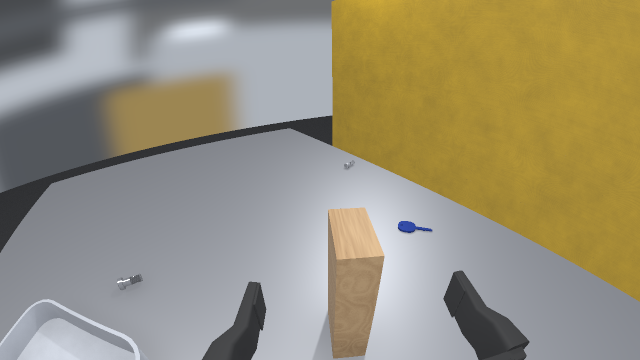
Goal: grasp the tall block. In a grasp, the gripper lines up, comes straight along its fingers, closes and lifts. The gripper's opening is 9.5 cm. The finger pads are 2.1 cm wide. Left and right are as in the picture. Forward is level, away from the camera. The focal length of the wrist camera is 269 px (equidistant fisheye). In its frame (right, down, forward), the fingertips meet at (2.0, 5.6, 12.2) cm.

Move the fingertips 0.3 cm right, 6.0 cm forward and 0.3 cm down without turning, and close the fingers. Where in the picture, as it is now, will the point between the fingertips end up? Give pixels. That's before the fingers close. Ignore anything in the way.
(353, 230)

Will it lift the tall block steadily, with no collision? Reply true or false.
true

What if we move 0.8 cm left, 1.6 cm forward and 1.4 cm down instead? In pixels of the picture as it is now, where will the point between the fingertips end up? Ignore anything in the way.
(341, 290)

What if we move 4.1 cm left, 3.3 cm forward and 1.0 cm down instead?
(284, 265)
